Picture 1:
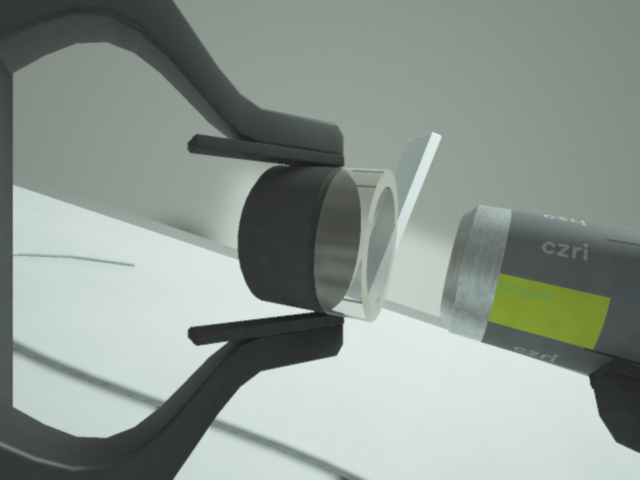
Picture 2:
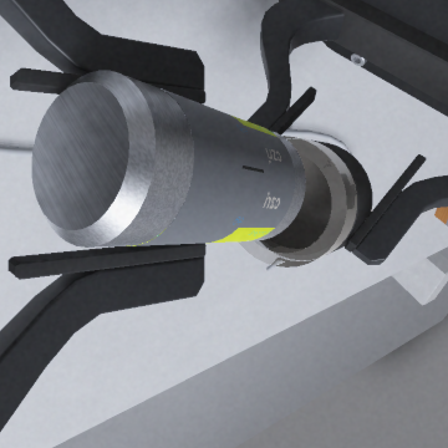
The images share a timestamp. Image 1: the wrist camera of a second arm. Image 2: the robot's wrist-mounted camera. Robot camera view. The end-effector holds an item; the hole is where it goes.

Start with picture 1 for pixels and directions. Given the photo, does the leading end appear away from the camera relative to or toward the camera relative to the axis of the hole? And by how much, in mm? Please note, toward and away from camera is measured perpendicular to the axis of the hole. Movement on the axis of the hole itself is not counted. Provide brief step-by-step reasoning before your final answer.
Picture 1: leading end at (452, 266), hole at (382, 246)
Picture 2: leading end at (257, 184), hole at (280, 201)
Let g be the gap along the axis, d the offset away from picture 1's camera, and s the offset downward in picture 1
s ≈ 1.9 mm
In picture 1 it looks 12.0 mm out along the axis: 0.98 g + 0.2 d = 12.0
In picture 2 it looks -3.8 mm across the axis (down is positive): 0.66 d - 0.75 s = -3.8
Solving: g = 13.0 mm, d = -3.6 mm
Final answer: Toward, 3.6 mm
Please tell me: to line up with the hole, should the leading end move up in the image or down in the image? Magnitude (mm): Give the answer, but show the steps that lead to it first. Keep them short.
Leading end at (452, 266), hole at (382, 246)
Gap along the axis ≈ 12.9 mm
Pushed straight in, it lands at (377, 256)
Its miss has a component of 10.2 px down in the image
Scale that way ≈ 5.34 px/mm
Offset = 10.2 / 5.34 = 1.9 mm
Final answer: Up, 1.9 mm
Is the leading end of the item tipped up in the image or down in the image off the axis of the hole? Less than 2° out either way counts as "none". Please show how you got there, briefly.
Leading end at (452, 266)
20 mm back along its center line: (593, 298)
If it were straight, that would be at (593, 284)
The difference has a component of 13.1 px down in the image
At about 6.74 px/mm, that's 13.1 / 6.74 = 1.9 mm
Its back end leans asin(1.9 / 20) = 5° that way, so its leading end points up in the image
Final answer: Up
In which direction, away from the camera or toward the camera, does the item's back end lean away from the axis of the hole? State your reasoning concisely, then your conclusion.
Leading end at (452, 266)
20 mm back along its center line: (593, 298)
If it were straight, that would be at (593, 284)
The difference has a component of 2.3 px toward the camera
At about 2.37 px/mm, that's 2.3 / 2.37 = 1.0 mm
Its back end leans asin(1.0 / 20) = 3° that way, so its leading end points away from the camera
Final answer: Toward
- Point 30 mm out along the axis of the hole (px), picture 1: (565, 268)
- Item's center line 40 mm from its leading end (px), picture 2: (106, 160)
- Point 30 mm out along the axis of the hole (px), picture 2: (208, 210)
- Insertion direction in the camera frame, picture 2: [0.57, 0.02, 0.82]
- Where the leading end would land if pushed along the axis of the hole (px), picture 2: (283, 183)
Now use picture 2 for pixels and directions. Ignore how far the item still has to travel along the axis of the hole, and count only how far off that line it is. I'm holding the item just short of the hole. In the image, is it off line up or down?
up
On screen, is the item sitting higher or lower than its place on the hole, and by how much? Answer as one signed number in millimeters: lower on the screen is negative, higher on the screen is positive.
+3.8 mm
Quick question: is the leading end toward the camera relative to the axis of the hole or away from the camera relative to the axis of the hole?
Toward
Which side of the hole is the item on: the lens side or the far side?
the lens side
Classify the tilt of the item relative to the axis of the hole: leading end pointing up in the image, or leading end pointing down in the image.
Down
